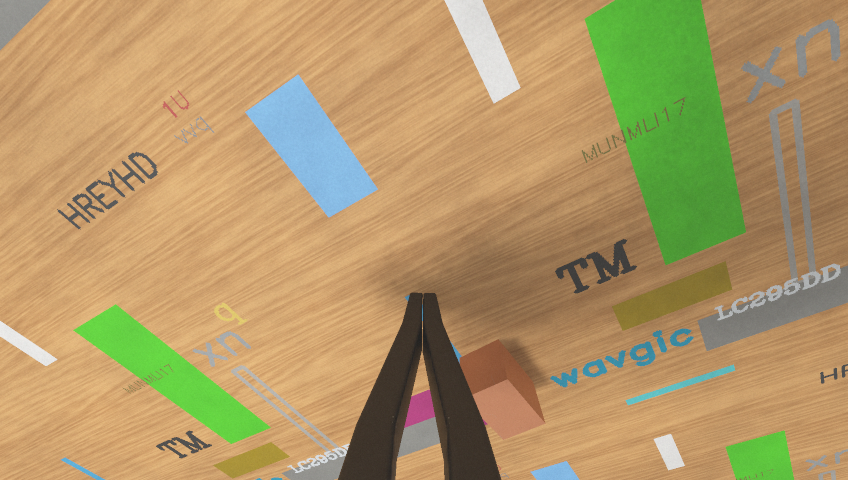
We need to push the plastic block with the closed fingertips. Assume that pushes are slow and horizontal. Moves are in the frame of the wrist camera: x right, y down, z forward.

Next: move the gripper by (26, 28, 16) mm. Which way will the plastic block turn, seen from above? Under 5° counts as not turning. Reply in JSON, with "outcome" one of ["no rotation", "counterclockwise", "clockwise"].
{"outcome": "no rotation"}

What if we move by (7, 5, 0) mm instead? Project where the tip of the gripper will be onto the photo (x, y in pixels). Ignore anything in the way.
(440, 322)

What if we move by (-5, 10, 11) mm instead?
(411, 327)

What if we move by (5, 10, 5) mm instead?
(436, 332)
